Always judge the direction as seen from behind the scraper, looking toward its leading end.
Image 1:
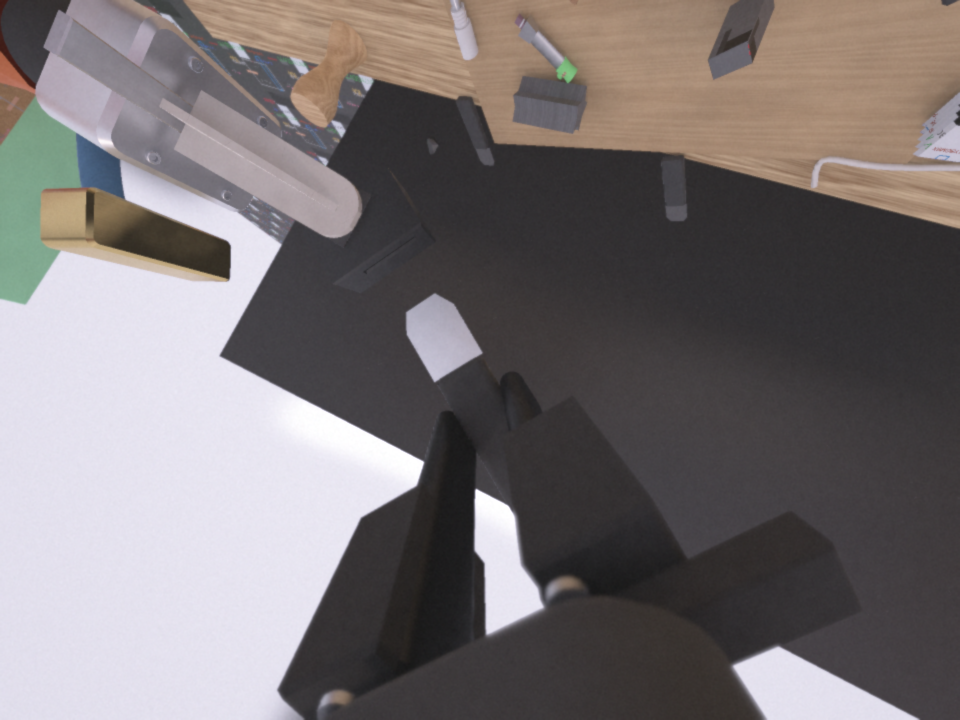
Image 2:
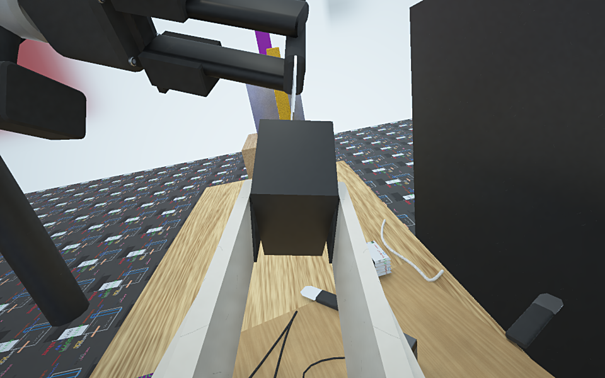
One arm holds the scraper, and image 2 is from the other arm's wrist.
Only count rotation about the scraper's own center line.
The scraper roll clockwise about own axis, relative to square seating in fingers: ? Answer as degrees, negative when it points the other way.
-3
